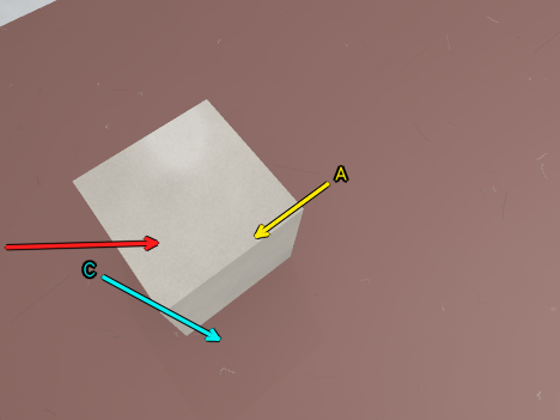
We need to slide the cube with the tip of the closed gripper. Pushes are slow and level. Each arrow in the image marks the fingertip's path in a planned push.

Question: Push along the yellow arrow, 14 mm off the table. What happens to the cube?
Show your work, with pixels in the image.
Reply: The push goes from [327, 184] to [256, 235].
In the image, it goes mostly left.
The center of mass is at [196, 224]. Projected to the push's height, it's at [199, 235].
The push's line passes below the center of mass.
Pushing left, below the center of mass, turns it clockwise.
Answer: It slides, and turns clockwise by about 30° (seen from above).
